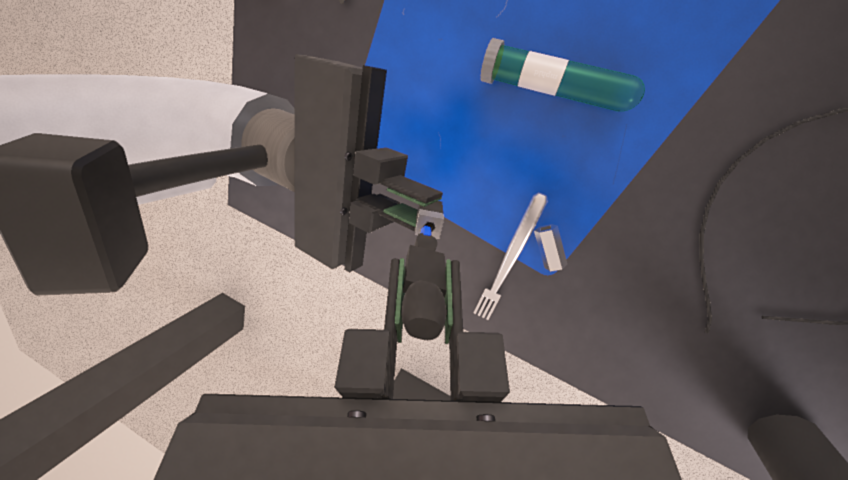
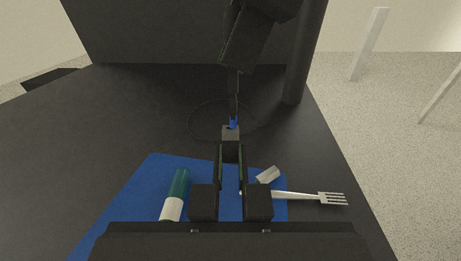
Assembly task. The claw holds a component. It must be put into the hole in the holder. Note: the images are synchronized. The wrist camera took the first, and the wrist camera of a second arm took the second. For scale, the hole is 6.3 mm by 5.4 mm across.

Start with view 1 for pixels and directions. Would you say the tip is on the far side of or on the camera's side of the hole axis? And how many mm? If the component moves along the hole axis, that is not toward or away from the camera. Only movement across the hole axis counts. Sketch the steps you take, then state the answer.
View 1: tip at (426, 230), hole at (429, 227)
View 2: tip at (233, 127), hole at (230, 127)
Let g be the gap along the axis, d the offset away from view 1's camera, and s the offset to the right in view 1
s ≈ -1.6 mm
In view 1 it looks 1.7 mm out along the axis: 0.44 g + 0.9 d + 0.01 s = 1.7
In view 2 it looks 0.1 mm out along the axis: 0.95 g + 0.06 d + 0.31 s = 0.1
Solving: g = 0.5 mm, d = 1.7 mm
=> far side, 1.7 mm
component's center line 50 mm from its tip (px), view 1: (424, 292)
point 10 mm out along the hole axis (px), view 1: (429, 236)
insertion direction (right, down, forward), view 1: [0.02, -0.48, 0.88]
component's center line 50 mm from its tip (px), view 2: (233, 45)
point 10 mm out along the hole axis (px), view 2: (230, 113)
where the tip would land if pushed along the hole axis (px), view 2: (233, 128)
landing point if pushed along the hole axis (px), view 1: (426, 229)
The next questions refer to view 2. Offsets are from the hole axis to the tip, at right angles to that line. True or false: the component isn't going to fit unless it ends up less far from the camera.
False
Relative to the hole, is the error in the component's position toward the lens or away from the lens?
Toward the lens
